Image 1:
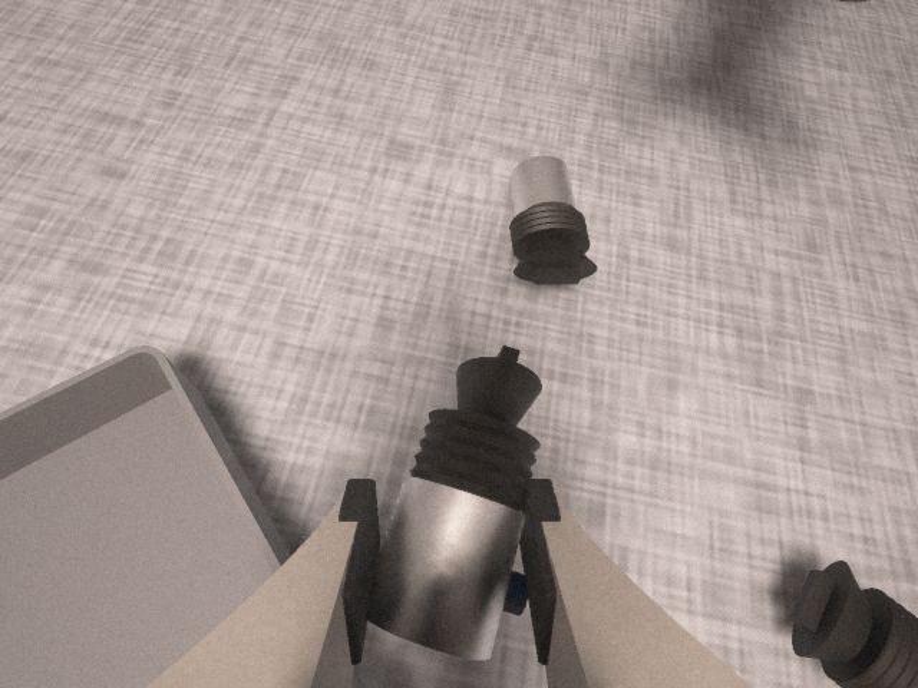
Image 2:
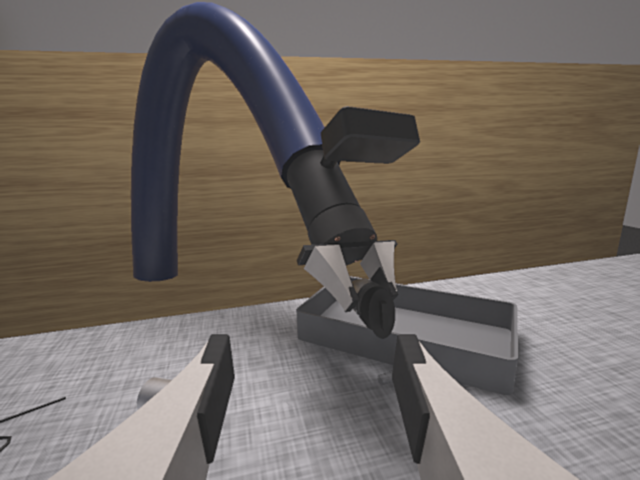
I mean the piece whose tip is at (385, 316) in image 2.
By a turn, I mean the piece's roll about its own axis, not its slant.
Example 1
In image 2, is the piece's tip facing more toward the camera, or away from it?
Toward

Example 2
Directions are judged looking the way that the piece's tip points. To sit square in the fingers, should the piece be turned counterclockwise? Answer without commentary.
Yes

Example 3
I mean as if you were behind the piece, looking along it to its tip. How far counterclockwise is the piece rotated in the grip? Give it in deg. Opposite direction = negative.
-5

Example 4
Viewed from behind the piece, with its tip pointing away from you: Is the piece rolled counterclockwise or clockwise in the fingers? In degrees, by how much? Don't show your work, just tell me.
5 degrees clockwise

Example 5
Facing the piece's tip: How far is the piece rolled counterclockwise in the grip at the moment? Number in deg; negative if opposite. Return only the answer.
5
